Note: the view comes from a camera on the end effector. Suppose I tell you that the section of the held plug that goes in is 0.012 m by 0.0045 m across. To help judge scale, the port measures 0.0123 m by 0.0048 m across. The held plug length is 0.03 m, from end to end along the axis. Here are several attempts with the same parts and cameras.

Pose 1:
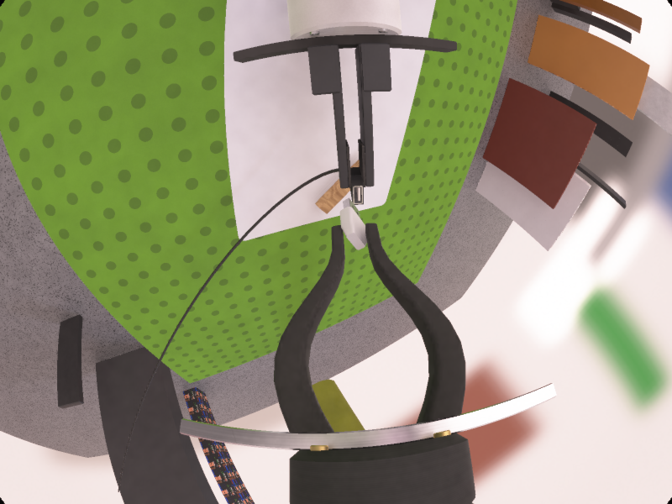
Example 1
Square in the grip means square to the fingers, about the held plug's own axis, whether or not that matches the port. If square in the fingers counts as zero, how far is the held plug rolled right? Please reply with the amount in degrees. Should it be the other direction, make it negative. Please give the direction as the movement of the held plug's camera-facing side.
-28
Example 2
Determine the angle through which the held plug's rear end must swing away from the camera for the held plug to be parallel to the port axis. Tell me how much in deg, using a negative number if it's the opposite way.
0
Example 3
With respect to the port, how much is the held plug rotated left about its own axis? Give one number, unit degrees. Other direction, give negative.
28
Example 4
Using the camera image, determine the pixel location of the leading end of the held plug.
[351, 206]

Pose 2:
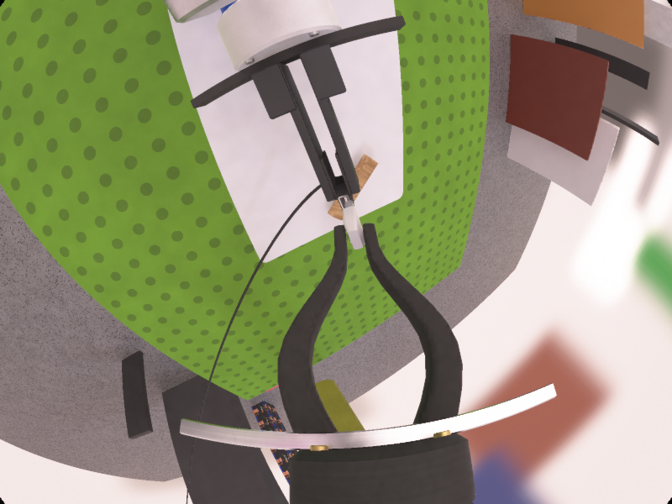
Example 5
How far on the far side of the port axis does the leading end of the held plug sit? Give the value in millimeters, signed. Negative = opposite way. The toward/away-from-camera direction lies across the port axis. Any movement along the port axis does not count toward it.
0.5
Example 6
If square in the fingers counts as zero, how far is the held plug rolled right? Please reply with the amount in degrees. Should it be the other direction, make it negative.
-15
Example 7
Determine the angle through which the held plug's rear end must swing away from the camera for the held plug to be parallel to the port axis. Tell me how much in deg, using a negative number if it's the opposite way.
6
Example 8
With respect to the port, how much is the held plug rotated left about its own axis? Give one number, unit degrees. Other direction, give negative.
0
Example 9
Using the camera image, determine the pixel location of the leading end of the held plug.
[351, 208]

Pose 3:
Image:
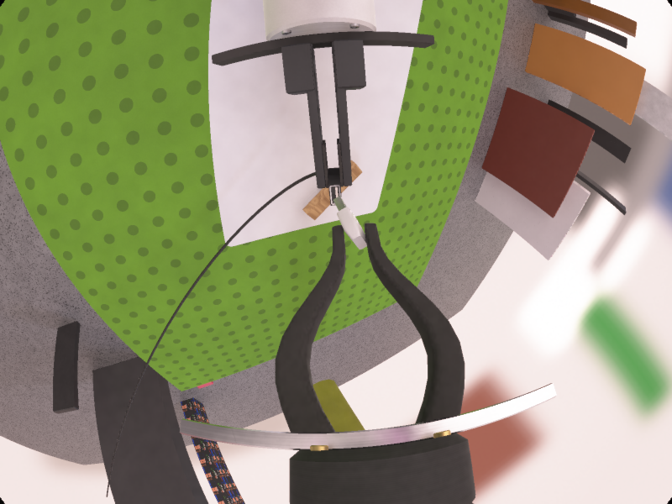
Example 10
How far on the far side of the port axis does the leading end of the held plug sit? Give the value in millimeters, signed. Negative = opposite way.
0.2
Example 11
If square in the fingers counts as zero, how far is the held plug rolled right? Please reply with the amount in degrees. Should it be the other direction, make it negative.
-21
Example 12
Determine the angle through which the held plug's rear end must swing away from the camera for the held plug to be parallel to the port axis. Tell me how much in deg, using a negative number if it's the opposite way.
-13
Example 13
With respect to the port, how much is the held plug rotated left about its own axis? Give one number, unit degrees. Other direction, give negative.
23
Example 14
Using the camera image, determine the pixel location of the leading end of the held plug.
[340, 203]

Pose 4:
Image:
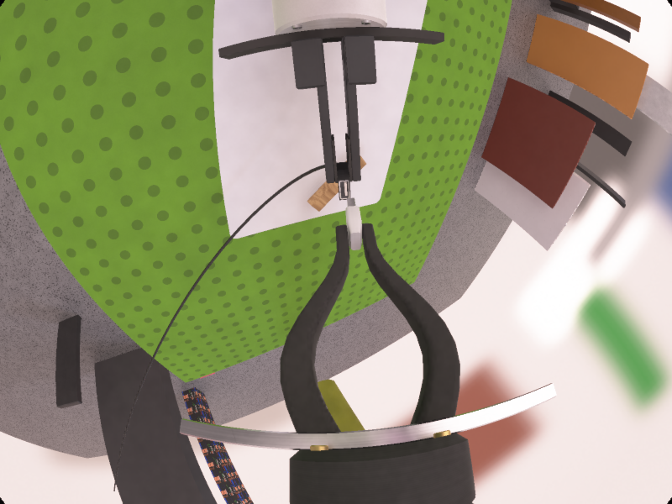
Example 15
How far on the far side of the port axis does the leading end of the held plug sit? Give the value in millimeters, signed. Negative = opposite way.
4.8
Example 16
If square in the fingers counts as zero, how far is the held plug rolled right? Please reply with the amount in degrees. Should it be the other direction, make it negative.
0
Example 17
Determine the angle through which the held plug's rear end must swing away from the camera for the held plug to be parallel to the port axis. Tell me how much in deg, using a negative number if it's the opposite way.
0
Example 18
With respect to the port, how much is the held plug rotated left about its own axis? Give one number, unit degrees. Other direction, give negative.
0
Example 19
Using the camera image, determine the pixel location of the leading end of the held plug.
[350, 206]

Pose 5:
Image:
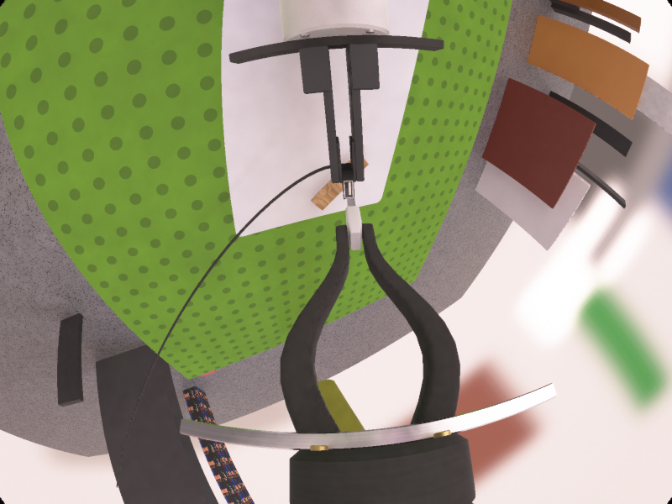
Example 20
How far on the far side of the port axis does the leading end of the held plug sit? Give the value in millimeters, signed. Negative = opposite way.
-0.1
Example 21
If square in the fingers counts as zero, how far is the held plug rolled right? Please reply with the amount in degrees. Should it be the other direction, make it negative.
0
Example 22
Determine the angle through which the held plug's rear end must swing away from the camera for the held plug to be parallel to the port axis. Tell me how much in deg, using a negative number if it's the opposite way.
0
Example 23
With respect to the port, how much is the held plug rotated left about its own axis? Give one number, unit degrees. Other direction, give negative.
0
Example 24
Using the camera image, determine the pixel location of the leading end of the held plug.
[350, 206]

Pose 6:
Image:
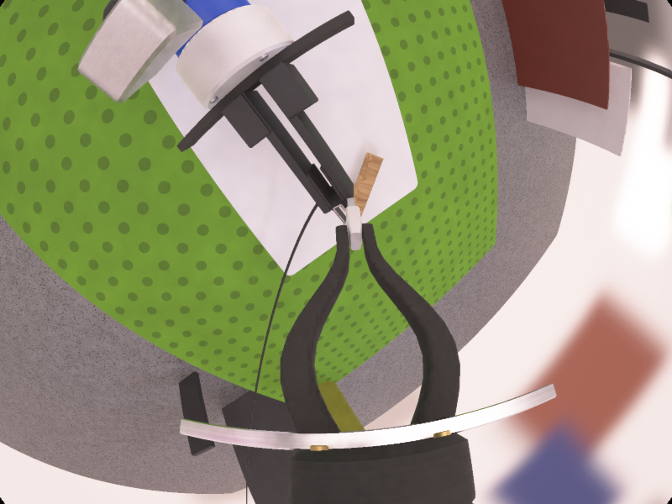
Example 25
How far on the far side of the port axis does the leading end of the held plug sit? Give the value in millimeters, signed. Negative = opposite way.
-5.1
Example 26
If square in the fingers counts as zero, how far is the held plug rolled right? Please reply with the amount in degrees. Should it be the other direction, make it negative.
0
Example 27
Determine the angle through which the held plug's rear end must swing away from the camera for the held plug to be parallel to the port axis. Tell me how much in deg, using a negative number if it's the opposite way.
0
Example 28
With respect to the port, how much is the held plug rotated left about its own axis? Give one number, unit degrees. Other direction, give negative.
-28
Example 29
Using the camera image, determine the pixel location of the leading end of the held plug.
[350, 206]

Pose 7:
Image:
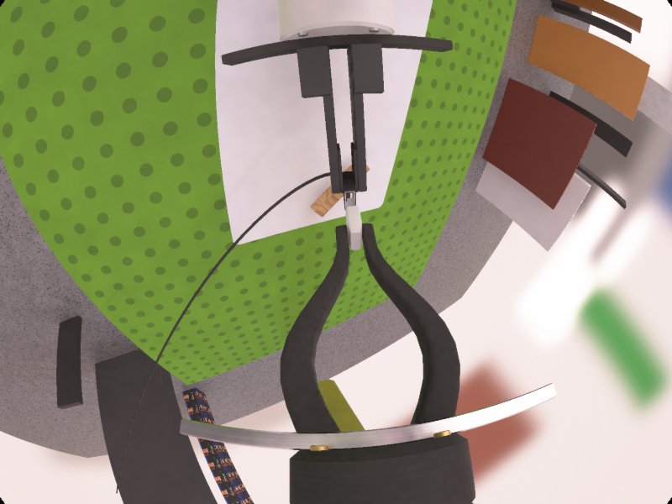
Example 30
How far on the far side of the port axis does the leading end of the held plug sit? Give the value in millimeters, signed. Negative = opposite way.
0.0
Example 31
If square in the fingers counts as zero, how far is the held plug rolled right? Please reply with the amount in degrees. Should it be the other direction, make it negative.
0
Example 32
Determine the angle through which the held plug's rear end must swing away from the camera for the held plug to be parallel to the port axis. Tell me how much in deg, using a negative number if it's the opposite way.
0
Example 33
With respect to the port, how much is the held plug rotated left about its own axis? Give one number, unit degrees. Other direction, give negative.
0
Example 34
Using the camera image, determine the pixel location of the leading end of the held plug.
[350, 206]

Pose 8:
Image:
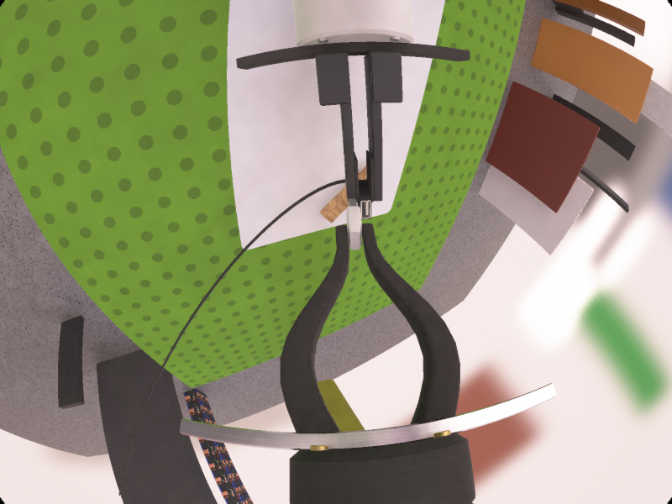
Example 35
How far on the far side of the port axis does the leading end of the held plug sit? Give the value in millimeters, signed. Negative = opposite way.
-4.6
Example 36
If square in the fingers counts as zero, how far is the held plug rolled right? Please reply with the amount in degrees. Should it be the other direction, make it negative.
0
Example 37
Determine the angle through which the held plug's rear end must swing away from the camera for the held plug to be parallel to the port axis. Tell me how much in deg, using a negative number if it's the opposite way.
2
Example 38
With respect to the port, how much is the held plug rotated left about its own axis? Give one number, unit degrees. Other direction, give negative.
0
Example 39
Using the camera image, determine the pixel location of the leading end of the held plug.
[352, 206]
